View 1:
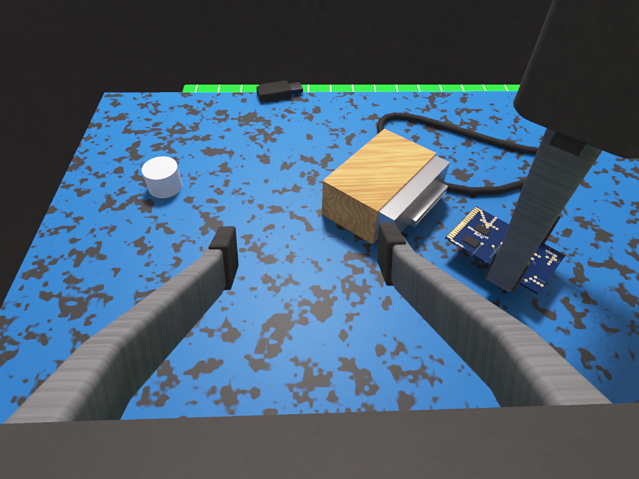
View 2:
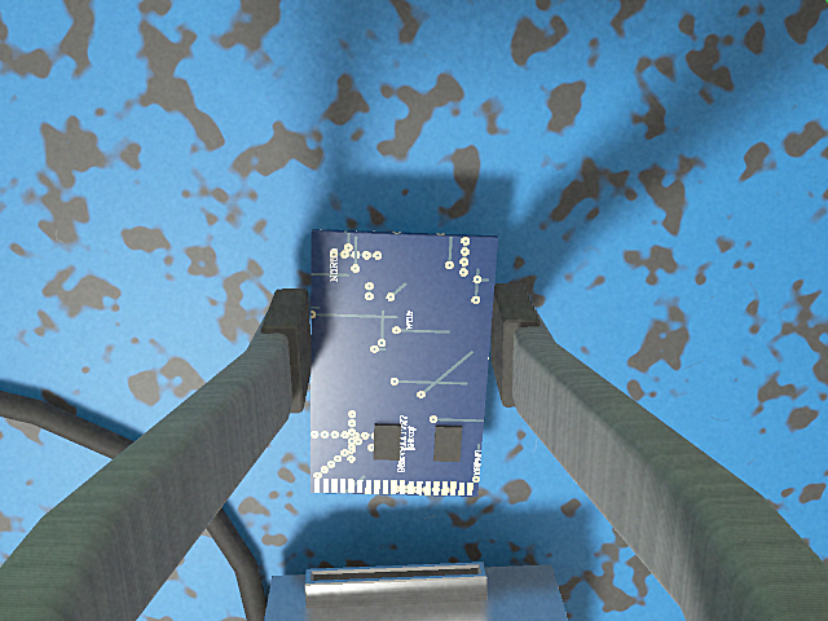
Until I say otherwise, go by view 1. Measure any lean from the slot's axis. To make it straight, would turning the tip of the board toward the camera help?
Yes
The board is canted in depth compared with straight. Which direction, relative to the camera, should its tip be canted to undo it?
Toward the camera
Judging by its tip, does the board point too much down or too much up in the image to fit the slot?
up
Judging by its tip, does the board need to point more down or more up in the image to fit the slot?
down
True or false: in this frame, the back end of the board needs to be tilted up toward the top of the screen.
True
